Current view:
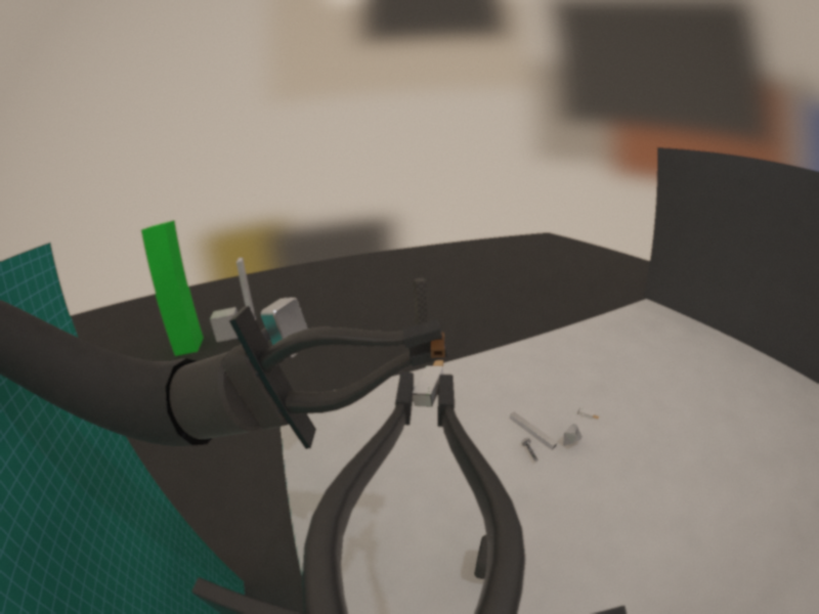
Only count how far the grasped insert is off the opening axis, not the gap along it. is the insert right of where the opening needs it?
yes

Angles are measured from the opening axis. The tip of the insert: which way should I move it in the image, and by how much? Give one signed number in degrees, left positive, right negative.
14°

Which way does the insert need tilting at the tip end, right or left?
Left
